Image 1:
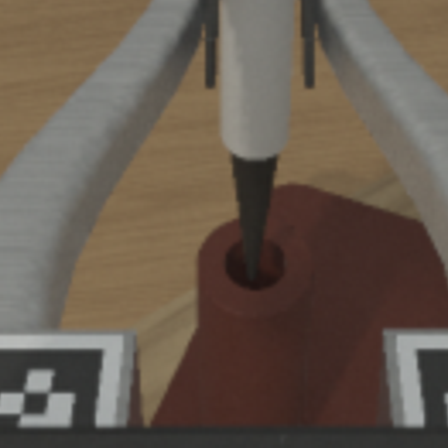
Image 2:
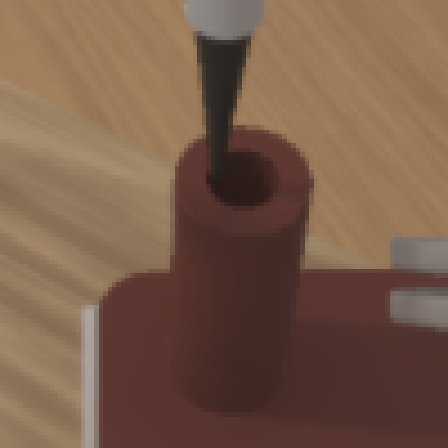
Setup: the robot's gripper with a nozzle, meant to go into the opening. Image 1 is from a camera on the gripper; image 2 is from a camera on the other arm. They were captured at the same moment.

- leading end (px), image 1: (251, 275)
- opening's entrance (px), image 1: (255, 263)
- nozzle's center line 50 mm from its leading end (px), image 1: (256, 72)
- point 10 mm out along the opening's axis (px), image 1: (256, 227)
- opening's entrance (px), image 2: (243, 179)
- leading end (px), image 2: (215, 174)
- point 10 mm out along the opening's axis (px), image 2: (246, 138)
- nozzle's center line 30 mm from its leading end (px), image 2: (223, 42)
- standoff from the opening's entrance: 2.4 mm
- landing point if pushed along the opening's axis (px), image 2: (215, 184)
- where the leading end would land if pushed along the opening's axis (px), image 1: (251, 284)

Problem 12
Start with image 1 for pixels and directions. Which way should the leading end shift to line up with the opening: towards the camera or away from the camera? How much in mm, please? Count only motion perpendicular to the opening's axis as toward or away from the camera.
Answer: away, 4.4 mm

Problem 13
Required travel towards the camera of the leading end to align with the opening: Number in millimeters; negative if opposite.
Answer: -4.4

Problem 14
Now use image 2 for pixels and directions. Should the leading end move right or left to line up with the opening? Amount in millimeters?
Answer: right, 4.2 mm

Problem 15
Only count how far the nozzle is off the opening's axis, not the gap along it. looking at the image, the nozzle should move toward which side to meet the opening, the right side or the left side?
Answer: the right side
